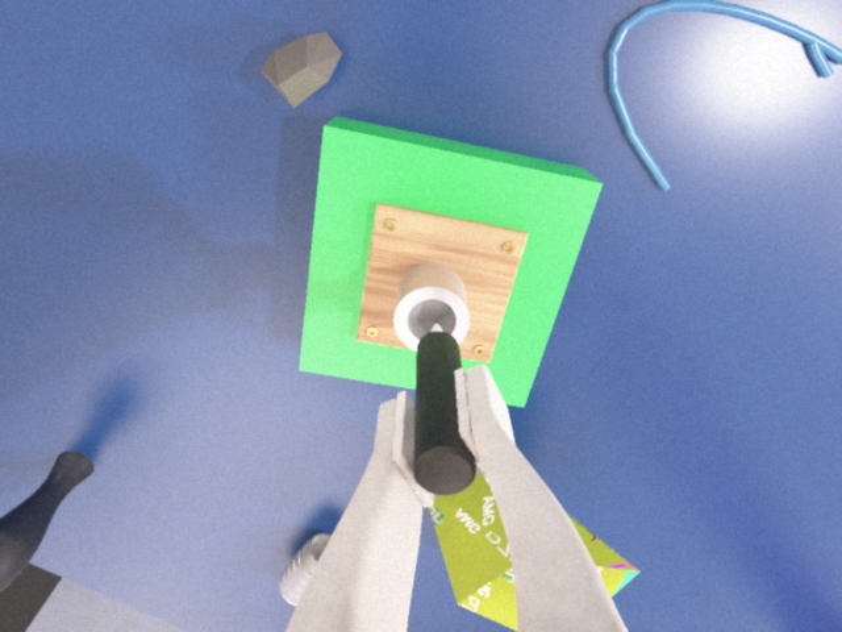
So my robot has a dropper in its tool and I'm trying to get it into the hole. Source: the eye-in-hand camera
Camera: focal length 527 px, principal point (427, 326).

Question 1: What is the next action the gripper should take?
Swing the dropper's tail end 3° away from the viewer, pivoting on its leading end. Then guide it straight in.

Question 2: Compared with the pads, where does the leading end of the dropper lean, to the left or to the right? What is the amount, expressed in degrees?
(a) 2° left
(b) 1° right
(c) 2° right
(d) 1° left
a
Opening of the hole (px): (431, 321)
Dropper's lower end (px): (436, 325)
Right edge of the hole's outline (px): (456, 320)
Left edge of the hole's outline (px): (406, 322)
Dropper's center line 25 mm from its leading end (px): (438, 365)
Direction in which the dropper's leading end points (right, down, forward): [-0.01, -0.43, 0.90]
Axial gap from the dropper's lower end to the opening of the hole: 1.8 mm
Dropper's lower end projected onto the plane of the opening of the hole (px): (436, 323)
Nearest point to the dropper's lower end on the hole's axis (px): (431, 324)
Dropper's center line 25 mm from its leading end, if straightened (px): (437, 368)
